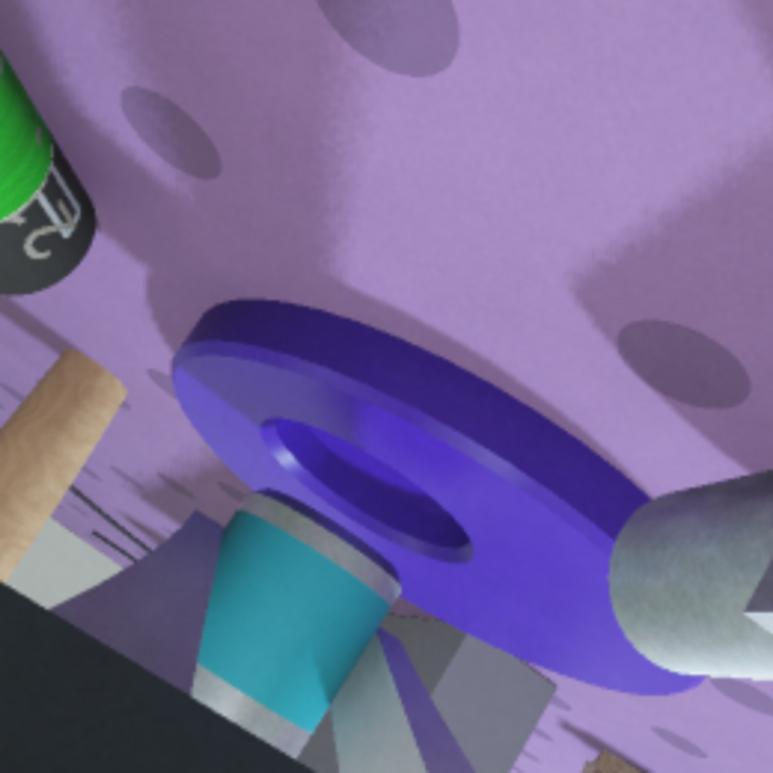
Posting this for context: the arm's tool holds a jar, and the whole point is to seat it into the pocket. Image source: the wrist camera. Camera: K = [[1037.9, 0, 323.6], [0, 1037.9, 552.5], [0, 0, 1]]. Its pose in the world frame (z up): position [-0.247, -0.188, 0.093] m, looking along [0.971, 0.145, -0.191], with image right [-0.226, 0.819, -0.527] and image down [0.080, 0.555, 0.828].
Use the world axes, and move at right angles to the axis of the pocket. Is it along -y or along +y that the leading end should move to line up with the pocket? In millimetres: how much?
+y, 2 mm
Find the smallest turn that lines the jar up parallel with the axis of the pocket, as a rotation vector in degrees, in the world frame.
[1, -5, 0]
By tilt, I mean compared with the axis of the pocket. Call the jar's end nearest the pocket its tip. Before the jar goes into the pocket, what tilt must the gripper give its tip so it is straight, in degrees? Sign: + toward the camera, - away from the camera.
-5°
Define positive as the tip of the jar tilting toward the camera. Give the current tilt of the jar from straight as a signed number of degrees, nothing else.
5
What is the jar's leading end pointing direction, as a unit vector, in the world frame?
[-0.09, -0.01, -1.00]
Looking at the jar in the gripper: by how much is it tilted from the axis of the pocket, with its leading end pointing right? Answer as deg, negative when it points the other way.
0
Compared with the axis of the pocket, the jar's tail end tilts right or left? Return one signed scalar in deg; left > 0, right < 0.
0
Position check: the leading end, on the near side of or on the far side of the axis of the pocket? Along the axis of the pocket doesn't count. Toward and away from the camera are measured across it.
near side
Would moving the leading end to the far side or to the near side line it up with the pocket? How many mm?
far side, 7 mm
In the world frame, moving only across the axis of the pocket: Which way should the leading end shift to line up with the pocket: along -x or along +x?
+x
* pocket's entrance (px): (365, 494)
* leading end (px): (331, 531)
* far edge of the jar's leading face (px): (326, 539)
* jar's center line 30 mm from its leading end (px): (231, 687)
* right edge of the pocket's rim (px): (460, 554)
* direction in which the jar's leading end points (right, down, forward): [0.54, -0.84, 0.11]
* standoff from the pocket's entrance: 10 mm
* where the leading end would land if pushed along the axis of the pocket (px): (363, 480)
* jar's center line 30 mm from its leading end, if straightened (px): (231, 688)
